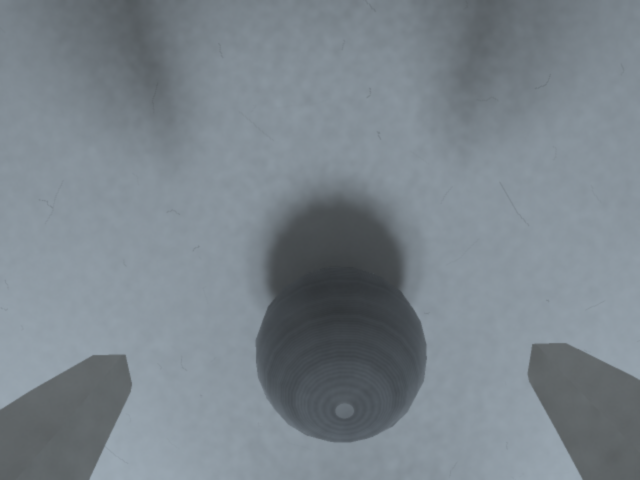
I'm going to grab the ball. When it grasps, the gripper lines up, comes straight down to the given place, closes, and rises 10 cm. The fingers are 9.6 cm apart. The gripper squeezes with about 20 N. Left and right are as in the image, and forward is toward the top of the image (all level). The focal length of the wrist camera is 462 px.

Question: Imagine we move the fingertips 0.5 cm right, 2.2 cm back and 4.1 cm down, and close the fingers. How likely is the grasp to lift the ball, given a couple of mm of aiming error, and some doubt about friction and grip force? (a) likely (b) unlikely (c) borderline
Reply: a

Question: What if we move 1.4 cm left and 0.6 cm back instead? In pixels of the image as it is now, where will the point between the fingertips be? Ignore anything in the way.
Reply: [269, 384]

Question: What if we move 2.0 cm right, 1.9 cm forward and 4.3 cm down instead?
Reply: [391, 227]

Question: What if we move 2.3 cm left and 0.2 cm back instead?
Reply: [232, 372]

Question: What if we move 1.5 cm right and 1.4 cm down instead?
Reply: [384, 332]

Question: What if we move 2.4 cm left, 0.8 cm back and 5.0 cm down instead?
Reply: [256, 294]

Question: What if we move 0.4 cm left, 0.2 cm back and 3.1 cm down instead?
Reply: [313, 305]

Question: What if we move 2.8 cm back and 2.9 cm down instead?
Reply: [326, 380]
